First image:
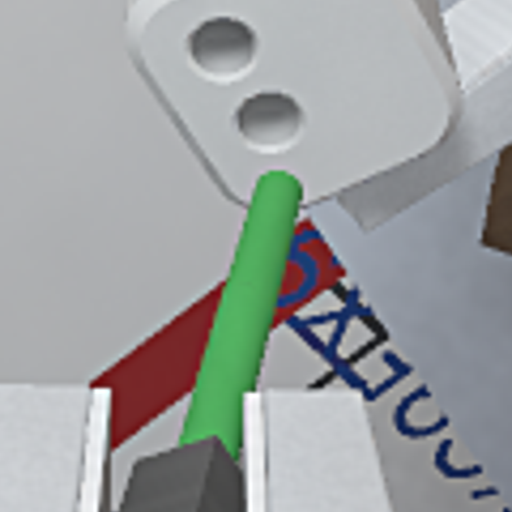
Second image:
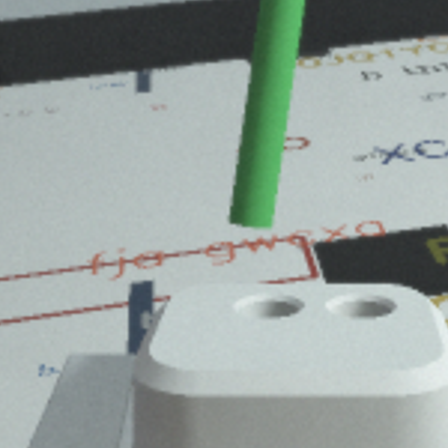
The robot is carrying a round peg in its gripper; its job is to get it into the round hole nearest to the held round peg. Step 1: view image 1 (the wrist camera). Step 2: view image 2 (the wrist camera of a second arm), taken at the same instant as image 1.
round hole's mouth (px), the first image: x=269, y=122
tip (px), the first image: x=279, y=191
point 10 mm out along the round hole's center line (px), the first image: x=272, y=185
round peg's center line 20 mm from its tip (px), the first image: x=241, y=328
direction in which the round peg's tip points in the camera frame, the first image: [0.18, -0.39, 0.90]
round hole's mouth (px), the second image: x=269, y=305
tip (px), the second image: x=250, y=224
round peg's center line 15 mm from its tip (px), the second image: x=271, y=81
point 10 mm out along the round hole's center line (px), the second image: x=268, y=210
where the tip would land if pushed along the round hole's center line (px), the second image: x=250, y=304
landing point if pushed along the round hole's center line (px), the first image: x=276, y=138

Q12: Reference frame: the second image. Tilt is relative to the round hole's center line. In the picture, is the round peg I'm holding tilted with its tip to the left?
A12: Yes

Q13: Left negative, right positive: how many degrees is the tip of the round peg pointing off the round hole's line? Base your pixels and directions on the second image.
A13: -9°

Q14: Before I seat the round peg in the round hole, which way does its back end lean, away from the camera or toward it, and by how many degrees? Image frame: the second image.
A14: Away from the camera, by 7 degrees.

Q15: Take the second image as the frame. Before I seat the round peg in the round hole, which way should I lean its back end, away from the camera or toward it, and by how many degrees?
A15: Toward the camera, by 7 degrees.

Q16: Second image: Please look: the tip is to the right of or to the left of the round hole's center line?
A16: left

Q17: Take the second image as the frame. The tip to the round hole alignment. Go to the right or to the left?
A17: right
